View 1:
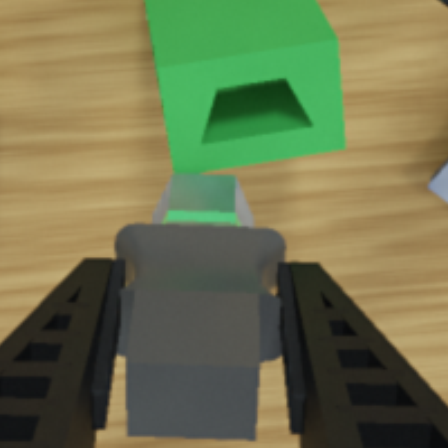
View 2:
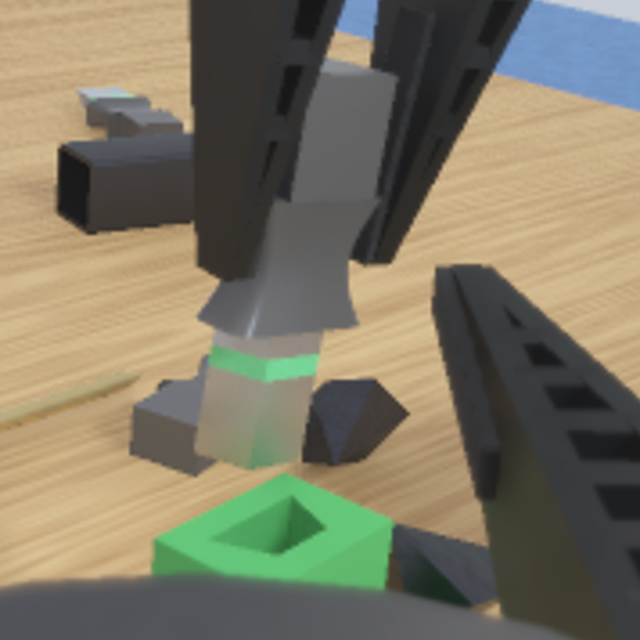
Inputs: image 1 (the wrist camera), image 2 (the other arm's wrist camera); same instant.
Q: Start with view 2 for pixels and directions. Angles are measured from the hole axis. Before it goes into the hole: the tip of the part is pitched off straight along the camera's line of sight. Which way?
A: Toward the lens
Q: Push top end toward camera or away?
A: toward
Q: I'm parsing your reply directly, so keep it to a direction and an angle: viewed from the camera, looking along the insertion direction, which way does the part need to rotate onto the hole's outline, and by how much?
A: counterclockwise 9°
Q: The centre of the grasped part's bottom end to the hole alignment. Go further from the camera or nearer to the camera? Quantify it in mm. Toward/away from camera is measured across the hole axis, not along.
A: 13.5 mm nearer
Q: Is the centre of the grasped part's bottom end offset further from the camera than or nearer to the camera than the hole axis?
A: Further
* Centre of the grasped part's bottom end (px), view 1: (203, 194)
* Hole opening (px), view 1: (254, 109)
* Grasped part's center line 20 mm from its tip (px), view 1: (199, 265)
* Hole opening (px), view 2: (276, 529)
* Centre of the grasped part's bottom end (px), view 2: (255, 455)
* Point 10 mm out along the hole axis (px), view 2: (284, 454)
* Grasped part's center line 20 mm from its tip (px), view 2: (282, 305)
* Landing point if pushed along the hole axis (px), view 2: (253, 475)
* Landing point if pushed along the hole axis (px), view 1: (201, 186)
